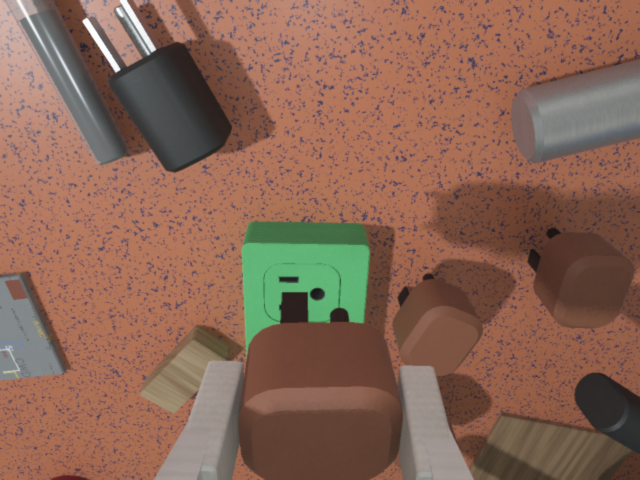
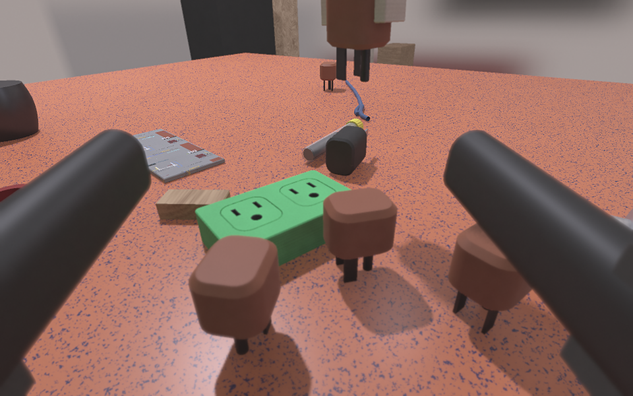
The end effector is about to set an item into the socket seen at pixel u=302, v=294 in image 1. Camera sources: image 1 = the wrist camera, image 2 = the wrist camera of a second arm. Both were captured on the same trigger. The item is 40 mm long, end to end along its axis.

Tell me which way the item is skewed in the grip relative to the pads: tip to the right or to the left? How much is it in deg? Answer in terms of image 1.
Left, 3.8°
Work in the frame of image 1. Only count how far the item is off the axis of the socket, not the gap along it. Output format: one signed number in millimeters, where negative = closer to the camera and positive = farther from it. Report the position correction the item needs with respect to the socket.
31.8
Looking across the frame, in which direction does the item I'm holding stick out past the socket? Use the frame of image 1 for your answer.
To the right.
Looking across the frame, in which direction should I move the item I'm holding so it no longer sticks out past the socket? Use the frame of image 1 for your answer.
To the left.
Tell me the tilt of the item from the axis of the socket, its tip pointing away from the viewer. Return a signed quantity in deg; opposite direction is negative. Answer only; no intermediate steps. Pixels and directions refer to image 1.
-1.8
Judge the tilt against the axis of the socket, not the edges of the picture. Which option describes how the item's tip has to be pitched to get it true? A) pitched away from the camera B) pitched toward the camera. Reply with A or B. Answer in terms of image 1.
A
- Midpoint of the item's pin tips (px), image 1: [315, 314]
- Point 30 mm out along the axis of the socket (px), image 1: [301, 343]
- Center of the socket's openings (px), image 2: [307, 191]
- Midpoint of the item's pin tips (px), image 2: [356, 79]
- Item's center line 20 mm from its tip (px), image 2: [357, 38]
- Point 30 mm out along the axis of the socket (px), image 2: [306, 141]
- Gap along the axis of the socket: 58.5 mm
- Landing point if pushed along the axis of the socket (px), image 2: [352, 177]
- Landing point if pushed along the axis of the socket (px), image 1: [313, 218]
